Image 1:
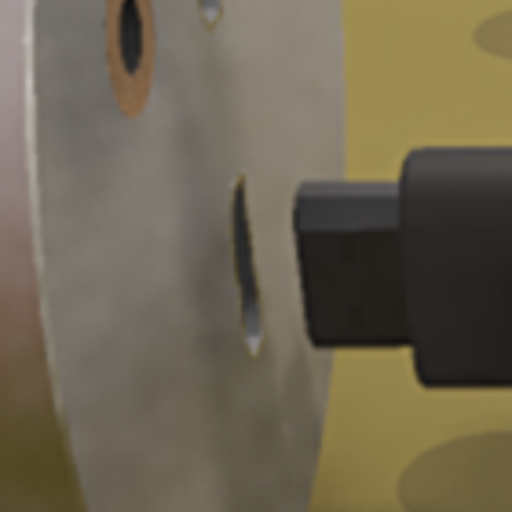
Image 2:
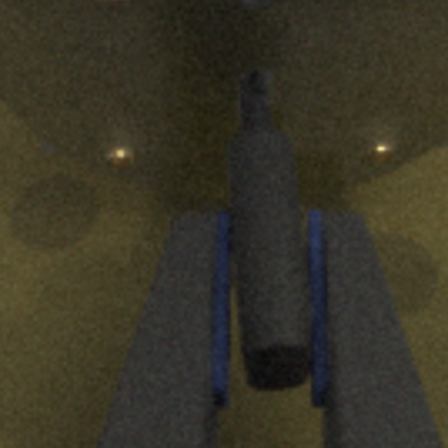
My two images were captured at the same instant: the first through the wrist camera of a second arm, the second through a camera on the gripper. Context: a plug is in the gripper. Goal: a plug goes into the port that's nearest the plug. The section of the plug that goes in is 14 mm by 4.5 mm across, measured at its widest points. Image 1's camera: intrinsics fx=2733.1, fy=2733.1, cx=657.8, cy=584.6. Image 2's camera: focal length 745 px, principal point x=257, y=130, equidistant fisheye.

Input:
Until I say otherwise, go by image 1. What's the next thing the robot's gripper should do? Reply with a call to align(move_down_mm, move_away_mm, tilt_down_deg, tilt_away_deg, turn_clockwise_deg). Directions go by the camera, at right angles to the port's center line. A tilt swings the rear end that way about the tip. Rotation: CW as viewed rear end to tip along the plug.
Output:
align(0.2, 0.1, 2, -3, 0)
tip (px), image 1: x=303, y=271
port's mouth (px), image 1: x=245, y=273
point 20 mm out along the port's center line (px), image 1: x=485, y=276
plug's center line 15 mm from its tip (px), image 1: x=485, y=269
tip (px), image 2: x=255, y=123
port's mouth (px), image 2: x=254, y=101
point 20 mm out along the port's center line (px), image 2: x=256, y=200
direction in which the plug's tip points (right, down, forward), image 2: [-0.07, -0.77, 0.63]
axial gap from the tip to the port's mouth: 5 mm
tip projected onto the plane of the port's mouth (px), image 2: x=254, y=100
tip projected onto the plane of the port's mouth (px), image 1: x=245, y=270
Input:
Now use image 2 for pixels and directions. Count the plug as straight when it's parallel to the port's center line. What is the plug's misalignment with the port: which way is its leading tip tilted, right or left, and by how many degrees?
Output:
Left, 3.1 degrees
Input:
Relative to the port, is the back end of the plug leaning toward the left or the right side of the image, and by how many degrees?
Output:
Toward the right side, 3.1 degrees
